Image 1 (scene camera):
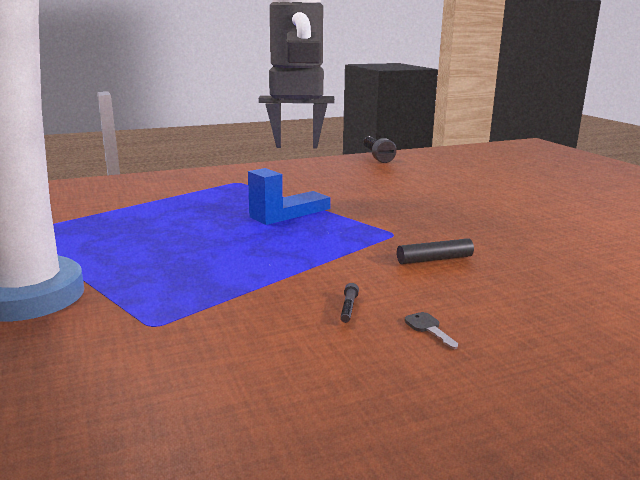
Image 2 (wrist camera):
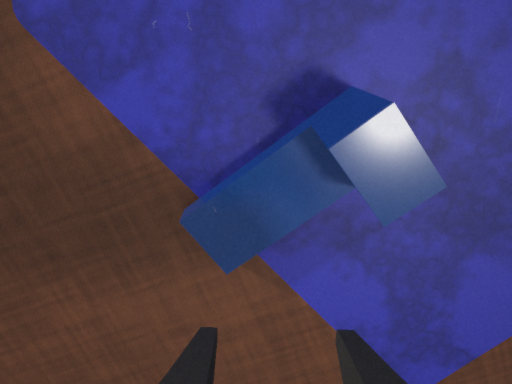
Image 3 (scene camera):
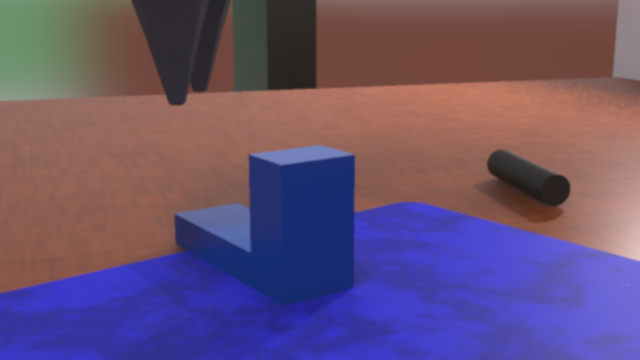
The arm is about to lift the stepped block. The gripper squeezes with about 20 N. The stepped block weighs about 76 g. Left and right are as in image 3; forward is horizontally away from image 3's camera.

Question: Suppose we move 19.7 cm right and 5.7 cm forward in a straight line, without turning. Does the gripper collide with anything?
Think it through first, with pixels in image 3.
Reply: Path of the gripper's tip: (189, 97) to (599, 83)
Height above the table: 7.3 cm to 7.3 cm
Nothing is in the way.
Answer: No
